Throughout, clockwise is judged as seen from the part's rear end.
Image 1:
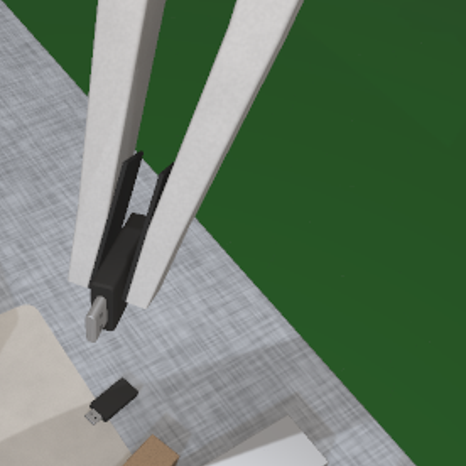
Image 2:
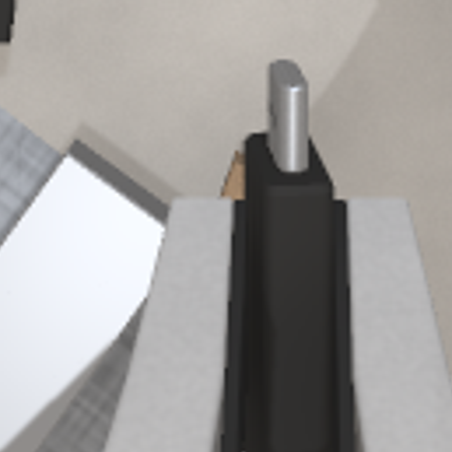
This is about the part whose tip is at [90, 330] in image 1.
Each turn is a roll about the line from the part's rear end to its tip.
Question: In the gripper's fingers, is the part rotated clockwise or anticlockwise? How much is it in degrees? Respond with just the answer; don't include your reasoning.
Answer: 9° clockwise
